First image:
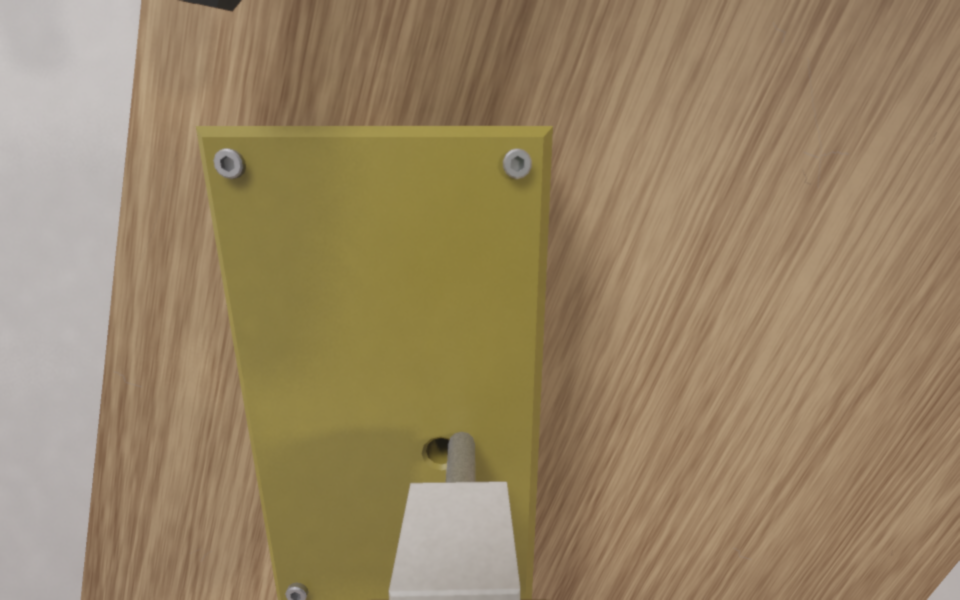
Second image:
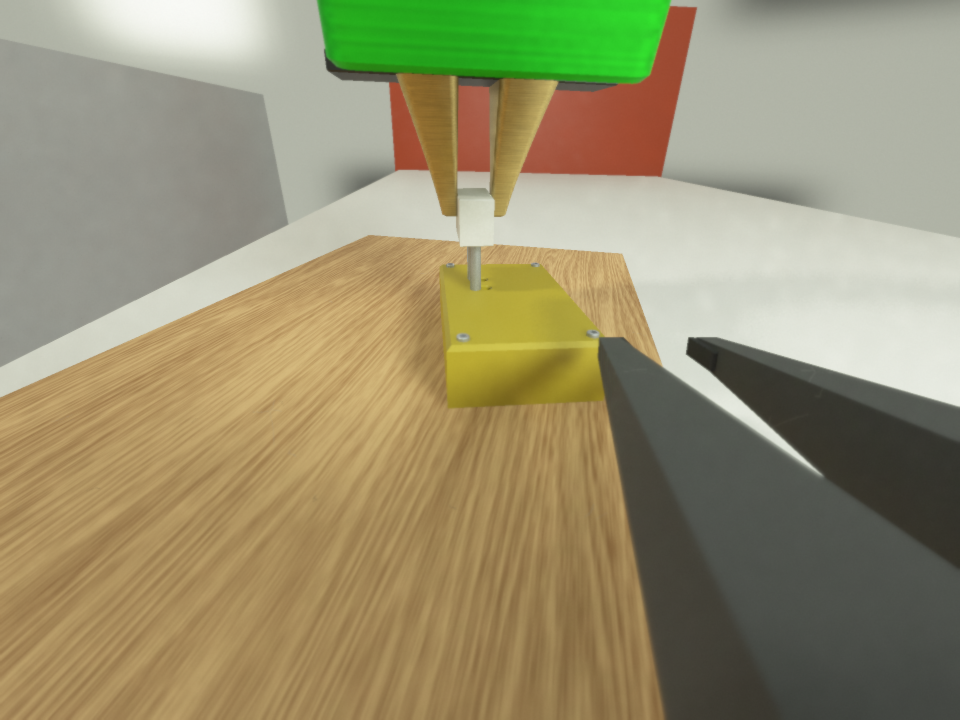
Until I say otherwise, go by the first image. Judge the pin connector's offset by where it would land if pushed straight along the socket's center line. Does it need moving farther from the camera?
Yes.
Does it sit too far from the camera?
No.
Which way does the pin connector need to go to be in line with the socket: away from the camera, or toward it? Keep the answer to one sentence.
It needs to go away from the camera.
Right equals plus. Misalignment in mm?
3.6 mm
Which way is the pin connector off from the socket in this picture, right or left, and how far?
Right, 3.6 mm
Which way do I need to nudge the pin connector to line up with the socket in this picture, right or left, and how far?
Left, 3.6 mm
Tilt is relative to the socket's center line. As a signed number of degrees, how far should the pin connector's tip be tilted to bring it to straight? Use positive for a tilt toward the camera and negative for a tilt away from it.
+3°
